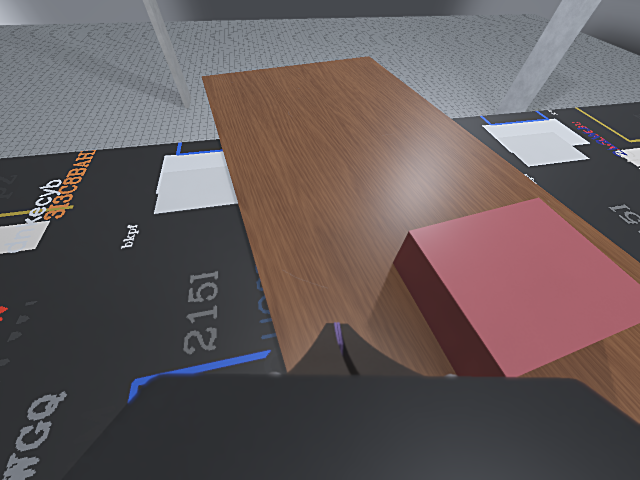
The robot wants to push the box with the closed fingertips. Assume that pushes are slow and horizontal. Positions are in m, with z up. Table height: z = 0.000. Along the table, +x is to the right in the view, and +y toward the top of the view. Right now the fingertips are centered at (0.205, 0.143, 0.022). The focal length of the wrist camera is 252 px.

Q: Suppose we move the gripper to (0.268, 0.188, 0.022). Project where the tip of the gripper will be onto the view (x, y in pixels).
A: (453, 243)

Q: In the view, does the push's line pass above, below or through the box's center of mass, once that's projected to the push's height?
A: Above it

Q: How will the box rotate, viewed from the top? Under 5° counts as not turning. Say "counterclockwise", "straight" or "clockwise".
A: clockwise

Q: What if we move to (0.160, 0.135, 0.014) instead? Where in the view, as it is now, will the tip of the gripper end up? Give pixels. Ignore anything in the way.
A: (227, 354)

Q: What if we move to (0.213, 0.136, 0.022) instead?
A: (356, 347)
